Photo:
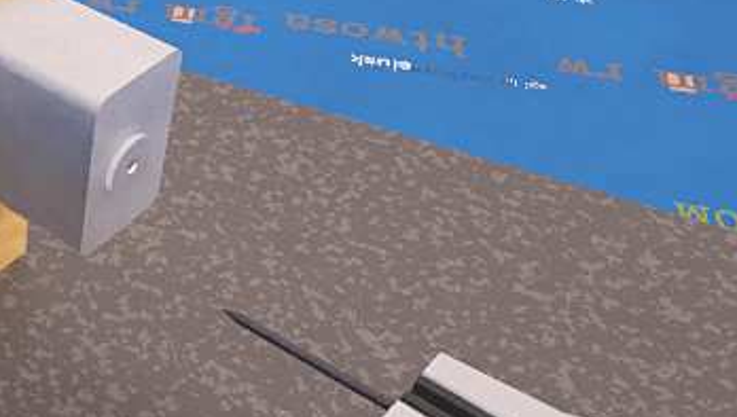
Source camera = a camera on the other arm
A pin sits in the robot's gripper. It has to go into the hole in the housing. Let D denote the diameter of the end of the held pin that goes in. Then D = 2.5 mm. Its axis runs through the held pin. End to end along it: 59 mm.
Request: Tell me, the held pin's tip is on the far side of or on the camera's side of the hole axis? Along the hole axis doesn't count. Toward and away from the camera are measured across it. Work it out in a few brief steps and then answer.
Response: Tip at (223,309), hole at (132,166)
Gap along the axis ≈ 27.4 mm
Pushed straight in, it lands at (126,250)
Its miss has a component of 39.4 px away from the camera
Scale that way ≈ 1.71 px/mm
Offset = 39.4 / 1.71 = 23.0 mm
=> far side
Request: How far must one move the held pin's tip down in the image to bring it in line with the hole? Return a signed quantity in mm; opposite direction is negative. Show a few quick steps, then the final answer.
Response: Tip at (223,309), hole at (132,166)
Gap along the axis ≈ 27.4 mm
Pushed straight in, it lands at (126,250)
Its miss has a component of 75.6 px down in the image
Scale that way ≈ 4.31 px/mm
Offset = 75.6 / 4.31 = 17.5 mm
=> -17.5
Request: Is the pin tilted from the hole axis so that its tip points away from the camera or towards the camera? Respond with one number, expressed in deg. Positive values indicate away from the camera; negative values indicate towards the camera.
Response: -2
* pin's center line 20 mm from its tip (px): (303,355)
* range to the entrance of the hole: 25.6 cm
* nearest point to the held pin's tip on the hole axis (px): (238,224)
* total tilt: 2 deg
